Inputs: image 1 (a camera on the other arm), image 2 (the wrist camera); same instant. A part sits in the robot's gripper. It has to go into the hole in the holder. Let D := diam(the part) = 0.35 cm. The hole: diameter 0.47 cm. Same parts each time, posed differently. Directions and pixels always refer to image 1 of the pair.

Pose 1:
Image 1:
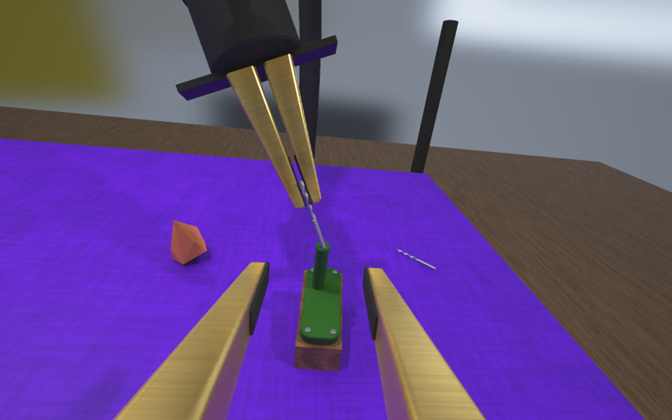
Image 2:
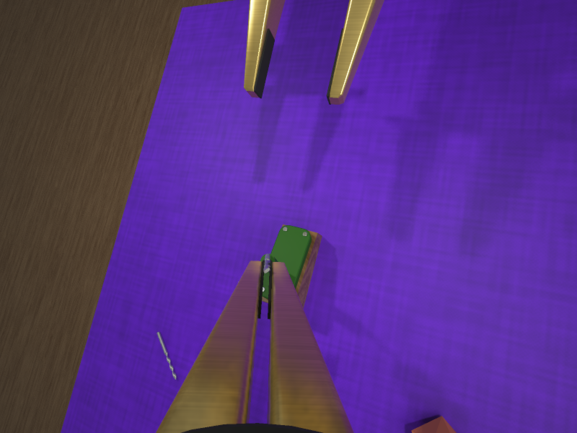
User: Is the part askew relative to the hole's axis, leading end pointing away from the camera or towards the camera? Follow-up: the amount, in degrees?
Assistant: Towards, 19°
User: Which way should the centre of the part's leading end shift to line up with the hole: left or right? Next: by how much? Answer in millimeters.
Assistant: Left, 1.0 mm

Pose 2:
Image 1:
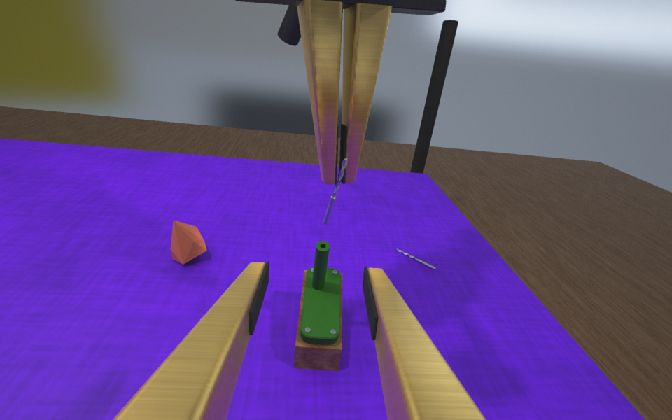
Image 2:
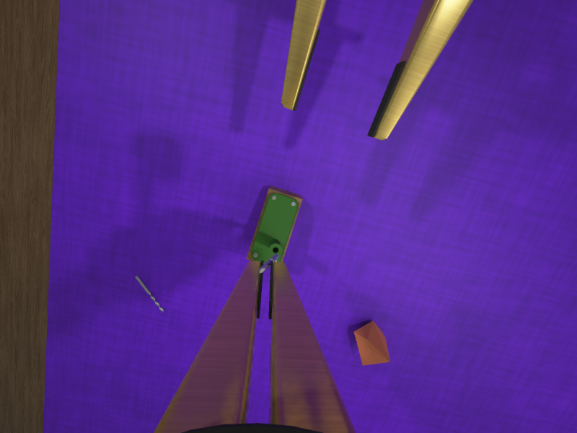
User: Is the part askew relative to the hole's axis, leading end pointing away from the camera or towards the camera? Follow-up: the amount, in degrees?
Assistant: Towards, 3°
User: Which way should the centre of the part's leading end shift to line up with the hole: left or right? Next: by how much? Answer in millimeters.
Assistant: Right, 0.6 mm

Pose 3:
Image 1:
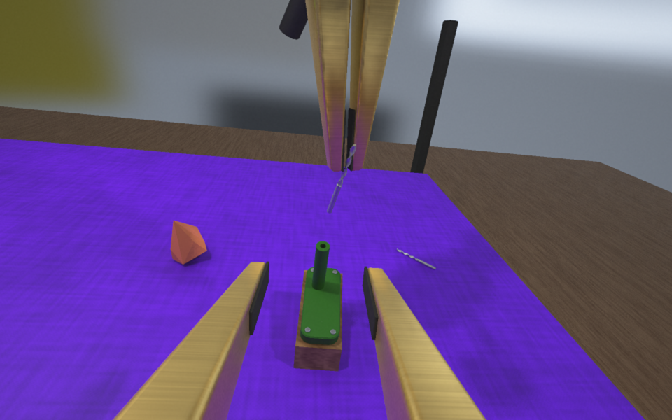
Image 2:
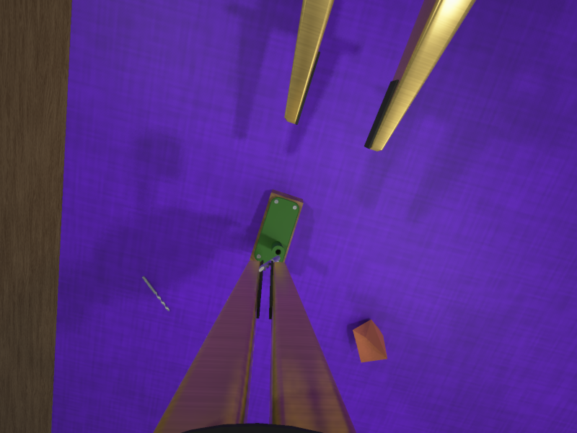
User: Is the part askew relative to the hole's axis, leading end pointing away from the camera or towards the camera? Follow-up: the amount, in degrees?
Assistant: Towards, 2°
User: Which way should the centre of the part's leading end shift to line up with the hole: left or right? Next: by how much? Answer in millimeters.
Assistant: Left, 1.2 mm

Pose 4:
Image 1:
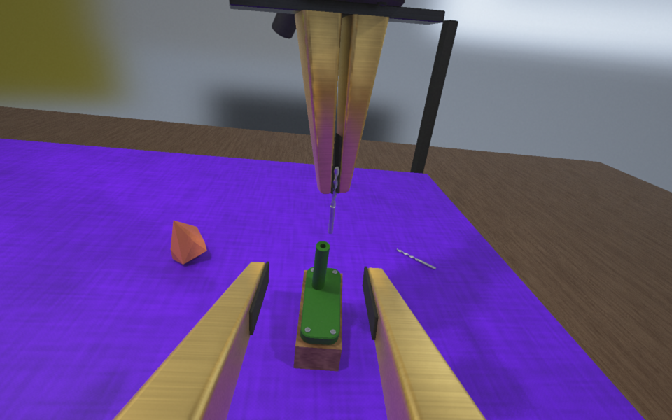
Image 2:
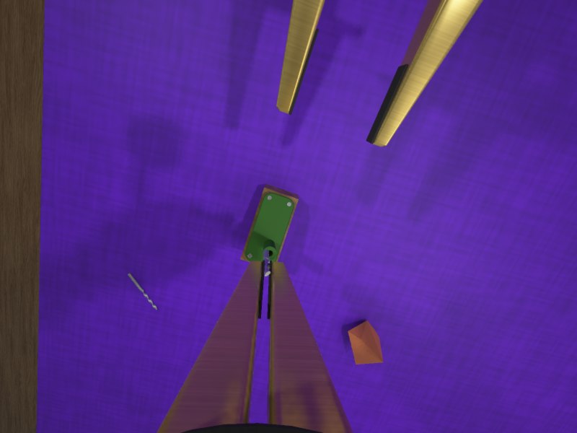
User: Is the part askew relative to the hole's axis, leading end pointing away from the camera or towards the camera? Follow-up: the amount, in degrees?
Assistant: Towards, 2°
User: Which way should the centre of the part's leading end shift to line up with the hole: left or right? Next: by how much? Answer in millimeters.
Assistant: Left, 4.1 mm
